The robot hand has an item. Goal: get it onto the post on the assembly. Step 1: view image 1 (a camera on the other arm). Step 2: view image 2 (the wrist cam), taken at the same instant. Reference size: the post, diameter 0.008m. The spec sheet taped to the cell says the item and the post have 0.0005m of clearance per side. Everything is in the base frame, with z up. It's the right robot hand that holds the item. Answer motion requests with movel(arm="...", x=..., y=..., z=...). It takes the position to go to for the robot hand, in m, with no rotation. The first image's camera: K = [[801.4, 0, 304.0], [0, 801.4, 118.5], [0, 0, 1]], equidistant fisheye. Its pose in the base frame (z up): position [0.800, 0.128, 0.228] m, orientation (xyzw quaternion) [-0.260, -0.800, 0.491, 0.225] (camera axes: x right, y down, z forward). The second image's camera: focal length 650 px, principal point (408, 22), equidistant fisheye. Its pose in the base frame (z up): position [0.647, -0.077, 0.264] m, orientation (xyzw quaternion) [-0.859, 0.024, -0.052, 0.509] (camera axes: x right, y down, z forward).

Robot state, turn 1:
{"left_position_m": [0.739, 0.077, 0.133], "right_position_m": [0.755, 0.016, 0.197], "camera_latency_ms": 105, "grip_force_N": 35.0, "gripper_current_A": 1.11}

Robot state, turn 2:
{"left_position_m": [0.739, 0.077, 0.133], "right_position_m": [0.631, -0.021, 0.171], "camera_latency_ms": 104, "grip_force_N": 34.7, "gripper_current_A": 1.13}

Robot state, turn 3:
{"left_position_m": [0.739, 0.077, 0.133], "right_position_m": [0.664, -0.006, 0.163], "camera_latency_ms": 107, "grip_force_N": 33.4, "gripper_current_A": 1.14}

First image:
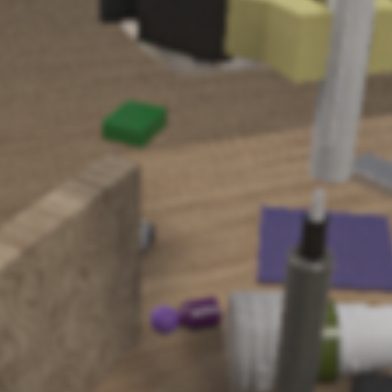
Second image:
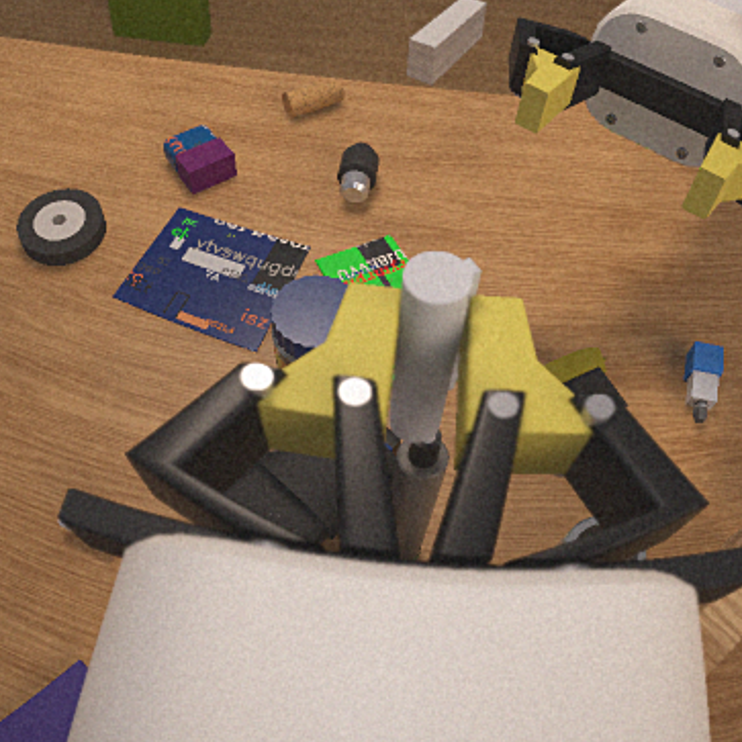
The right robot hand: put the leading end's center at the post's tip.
movel(arm="right", x=0.668, y=-0.005, z=0.159)
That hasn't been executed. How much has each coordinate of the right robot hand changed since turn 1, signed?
[-0.091, -0.022, -0.034]
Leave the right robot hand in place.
movel(arm="right", x=0.664, y=-0.006, z=0.163)
